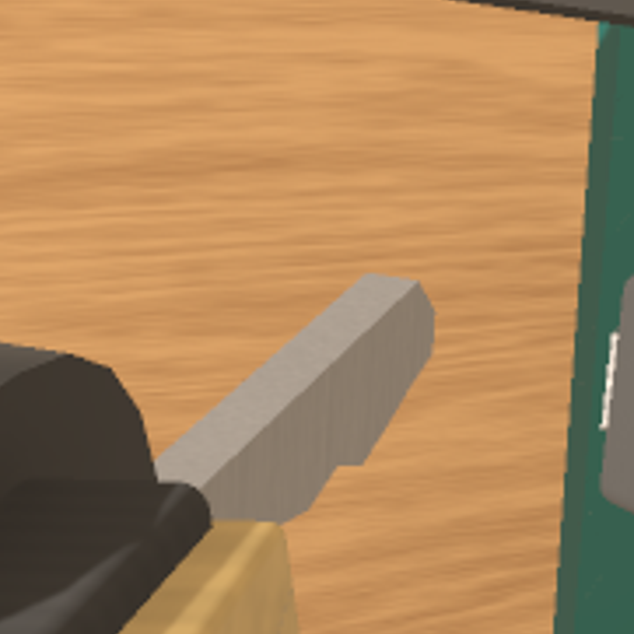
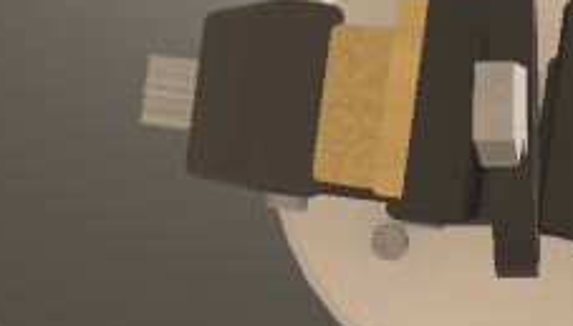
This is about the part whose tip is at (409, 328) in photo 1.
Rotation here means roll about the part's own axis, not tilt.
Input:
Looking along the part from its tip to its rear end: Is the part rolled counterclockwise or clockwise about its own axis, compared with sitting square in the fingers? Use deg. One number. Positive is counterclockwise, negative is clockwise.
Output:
8.5

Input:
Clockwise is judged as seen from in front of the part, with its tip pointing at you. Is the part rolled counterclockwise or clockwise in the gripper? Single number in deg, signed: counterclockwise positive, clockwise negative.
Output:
8.5
